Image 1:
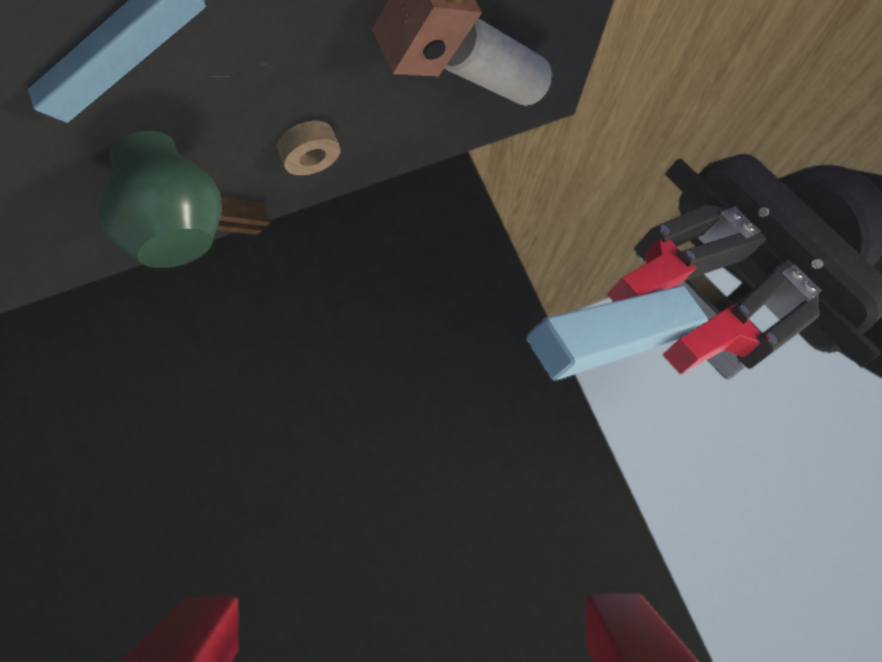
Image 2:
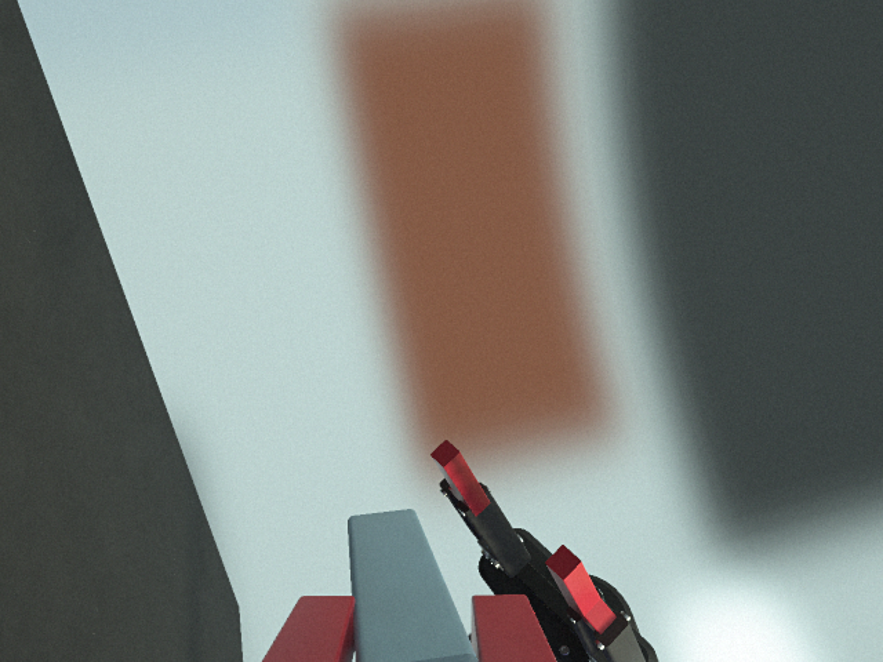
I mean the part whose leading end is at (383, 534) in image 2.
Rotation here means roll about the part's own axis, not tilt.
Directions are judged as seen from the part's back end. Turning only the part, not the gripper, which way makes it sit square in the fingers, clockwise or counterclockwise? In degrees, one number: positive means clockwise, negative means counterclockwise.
5
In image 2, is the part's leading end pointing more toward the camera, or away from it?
away
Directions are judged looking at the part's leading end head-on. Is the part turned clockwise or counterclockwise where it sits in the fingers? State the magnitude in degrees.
5° clockwise
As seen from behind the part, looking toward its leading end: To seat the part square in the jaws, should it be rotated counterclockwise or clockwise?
clockwise
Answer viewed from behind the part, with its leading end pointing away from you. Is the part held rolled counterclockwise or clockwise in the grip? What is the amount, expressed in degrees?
5° counterclockwise
